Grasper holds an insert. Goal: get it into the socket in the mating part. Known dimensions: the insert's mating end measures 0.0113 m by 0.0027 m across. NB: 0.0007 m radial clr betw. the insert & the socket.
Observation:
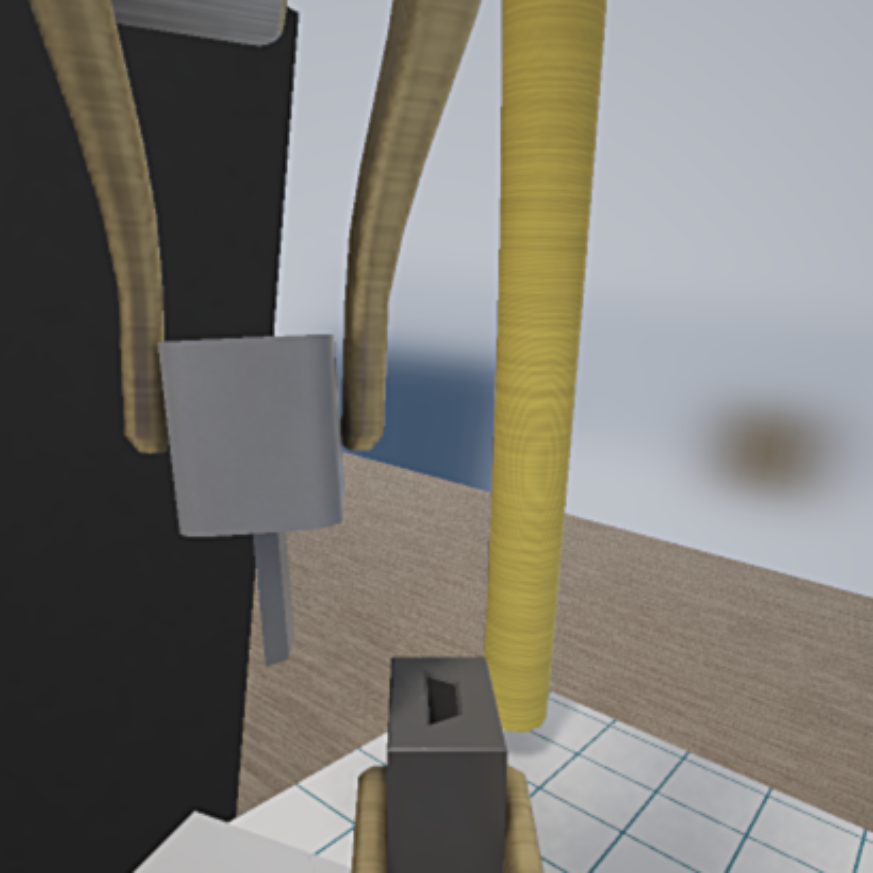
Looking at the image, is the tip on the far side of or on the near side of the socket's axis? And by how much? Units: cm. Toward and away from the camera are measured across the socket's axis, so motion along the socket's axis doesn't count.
Near side, 0.55 cm
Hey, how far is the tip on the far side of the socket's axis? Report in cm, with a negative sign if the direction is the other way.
-0.55
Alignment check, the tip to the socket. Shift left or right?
Right
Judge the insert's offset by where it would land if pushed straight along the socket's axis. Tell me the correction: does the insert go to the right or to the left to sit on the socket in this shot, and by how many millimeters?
To the right, 21.5 millimeters
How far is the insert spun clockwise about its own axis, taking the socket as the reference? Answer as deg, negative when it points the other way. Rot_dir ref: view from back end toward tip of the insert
-4
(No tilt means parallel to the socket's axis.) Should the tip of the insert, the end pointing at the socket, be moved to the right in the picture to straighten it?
No
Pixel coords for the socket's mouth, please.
(442, 696)
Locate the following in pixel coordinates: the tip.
(281, 647)
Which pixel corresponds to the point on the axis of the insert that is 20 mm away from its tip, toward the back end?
(267, 496)
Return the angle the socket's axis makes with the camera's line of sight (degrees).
61°
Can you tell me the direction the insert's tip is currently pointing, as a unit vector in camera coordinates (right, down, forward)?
[0.05, 0.98, 0.20]
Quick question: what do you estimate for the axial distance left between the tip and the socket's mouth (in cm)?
1.07 cm
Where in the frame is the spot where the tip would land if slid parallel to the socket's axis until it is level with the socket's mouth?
(284, 722)
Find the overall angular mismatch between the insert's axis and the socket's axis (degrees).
3°
